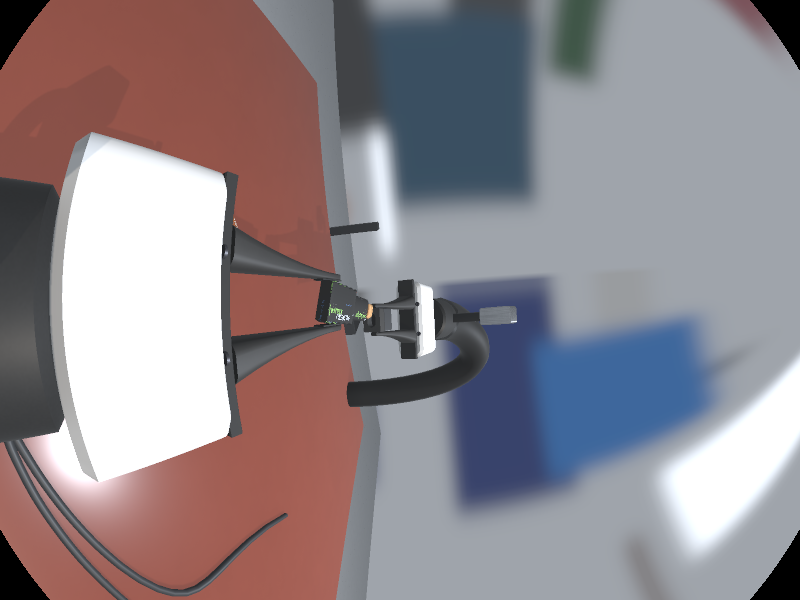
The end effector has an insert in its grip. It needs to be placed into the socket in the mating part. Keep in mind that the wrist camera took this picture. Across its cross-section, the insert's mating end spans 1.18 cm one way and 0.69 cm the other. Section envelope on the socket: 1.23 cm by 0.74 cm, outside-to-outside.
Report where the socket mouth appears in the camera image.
(371, 320)
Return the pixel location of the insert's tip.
(368, 311)
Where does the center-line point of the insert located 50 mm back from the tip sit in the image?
(346, 306)
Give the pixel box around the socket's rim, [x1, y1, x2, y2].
[367, 313, 375, 327]
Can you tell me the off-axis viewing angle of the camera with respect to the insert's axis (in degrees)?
16°
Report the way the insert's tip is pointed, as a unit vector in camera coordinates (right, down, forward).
[0.16, 0.10, 0.98]
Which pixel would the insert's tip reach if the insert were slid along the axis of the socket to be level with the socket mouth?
(377, 311)
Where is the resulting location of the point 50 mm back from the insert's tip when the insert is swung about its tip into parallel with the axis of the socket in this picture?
(338, 310)
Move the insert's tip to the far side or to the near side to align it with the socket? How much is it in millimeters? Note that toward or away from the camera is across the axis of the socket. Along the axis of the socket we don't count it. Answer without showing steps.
far side, 6 mm
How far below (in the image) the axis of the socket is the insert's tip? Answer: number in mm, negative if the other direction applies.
-8
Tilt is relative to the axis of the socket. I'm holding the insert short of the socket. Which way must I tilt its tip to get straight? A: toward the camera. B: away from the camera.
A
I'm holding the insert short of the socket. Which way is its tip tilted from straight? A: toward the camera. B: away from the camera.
B
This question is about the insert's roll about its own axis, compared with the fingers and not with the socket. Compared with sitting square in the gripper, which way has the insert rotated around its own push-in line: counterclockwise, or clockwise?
It has rotated clockwise, by 8 degrees.
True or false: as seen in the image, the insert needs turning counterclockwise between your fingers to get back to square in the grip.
True
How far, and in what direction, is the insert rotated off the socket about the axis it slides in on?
11 degrees clockwise
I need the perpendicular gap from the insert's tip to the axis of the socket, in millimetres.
9 mm
